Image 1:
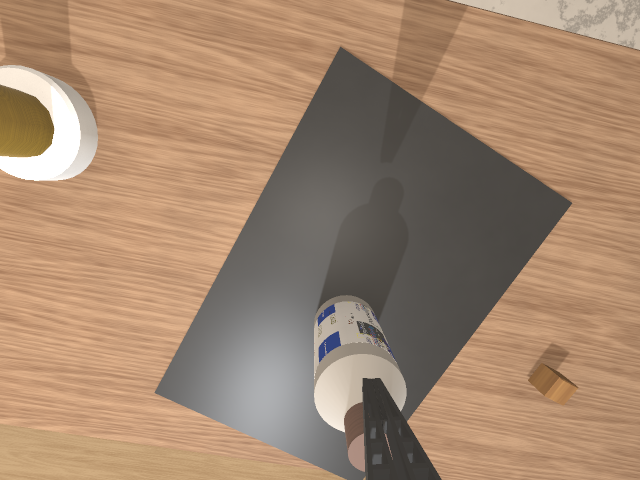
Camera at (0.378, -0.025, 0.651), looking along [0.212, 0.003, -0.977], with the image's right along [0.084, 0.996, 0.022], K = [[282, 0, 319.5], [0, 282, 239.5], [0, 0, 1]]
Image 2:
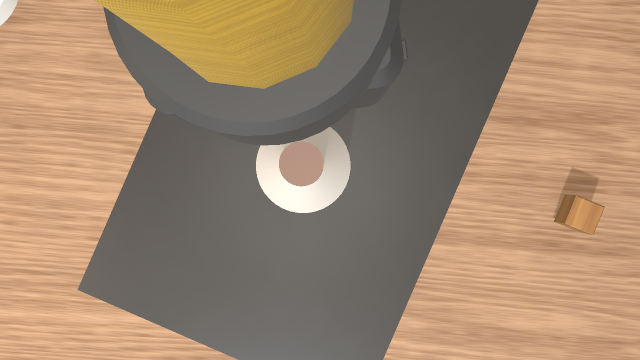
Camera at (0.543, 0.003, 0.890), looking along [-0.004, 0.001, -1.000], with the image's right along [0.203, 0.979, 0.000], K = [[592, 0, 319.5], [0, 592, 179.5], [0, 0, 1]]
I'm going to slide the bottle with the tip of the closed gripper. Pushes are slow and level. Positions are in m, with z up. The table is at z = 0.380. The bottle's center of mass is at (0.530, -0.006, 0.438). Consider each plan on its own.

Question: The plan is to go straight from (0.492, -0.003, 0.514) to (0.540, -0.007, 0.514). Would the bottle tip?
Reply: Yes.

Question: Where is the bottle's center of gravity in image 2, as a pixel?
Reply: (304, 167)

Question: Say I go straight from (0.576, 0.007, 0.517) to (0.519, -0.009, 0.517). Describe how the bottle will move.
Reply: It starts to tip over.
